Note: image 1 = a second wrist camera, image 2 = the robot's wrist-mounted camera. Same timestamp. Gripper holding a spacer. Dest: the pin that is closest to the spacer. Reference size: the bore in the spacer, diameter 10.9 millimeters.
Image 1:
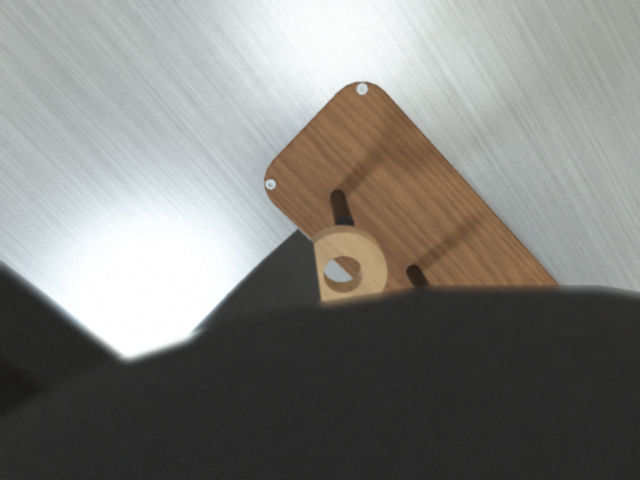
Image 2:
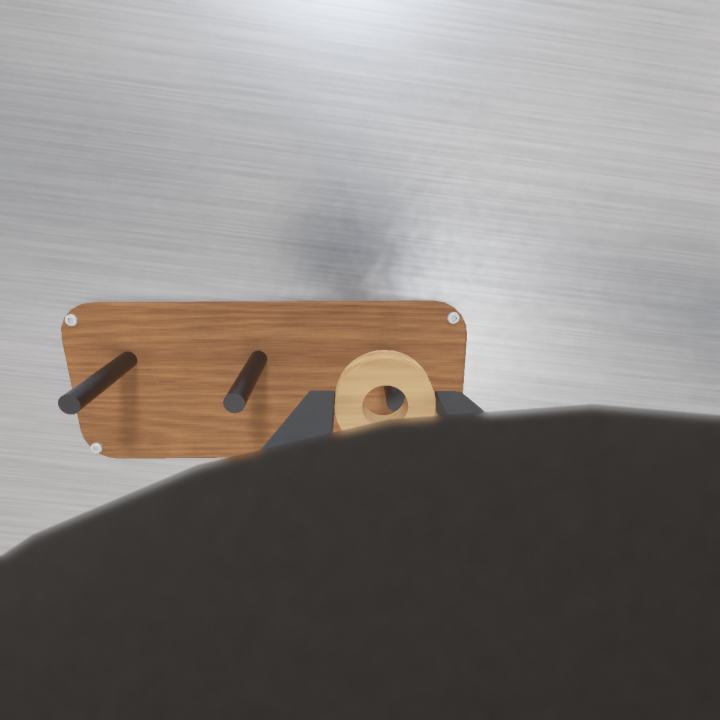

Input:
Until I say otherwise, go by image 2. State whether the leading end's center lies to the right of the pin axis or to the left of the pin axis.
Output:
Left

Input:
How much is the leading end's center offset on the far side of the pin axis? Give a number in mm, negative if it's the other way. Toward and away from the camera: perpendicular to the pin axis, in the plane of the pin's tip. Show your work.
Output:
Image 2: leading end at [383, 395], pin at [397, 402]
Image 1: leading end at [341, 264], pin at [344, 225]
Let g be the gap along the axis, d the offset away from image 2's camera, and s the offset to the right in image 2
s ≈ -3.3 mm
In image 2 it looks -2.4 mm out along the axis: 0.41 g + 0.91 d + 0.03 s = -2.4
In image 1 it looks 10.7 mm out along the axis: 0.3 g - 0.63 d - 0.72 s = 10.7
Solving: g = 11.5 mm, d = -7.7 mm
So: -7.7
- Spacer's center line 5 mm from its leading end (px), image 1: [342, 271]
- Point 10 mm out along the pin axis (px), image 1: [347, 235]
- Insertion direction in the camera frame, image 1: [-0.01, -0.33, 0.94]
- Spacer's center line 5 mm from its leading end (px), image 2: [384, 403]
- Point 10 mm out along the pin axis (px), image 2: [400, 417]
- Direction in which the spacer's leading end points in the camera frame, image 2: [-0.02, -0.32, 0.95]
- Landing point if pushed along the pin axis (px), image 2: [380, 378]
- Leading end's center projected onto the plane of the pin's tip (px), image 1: [339, 250]
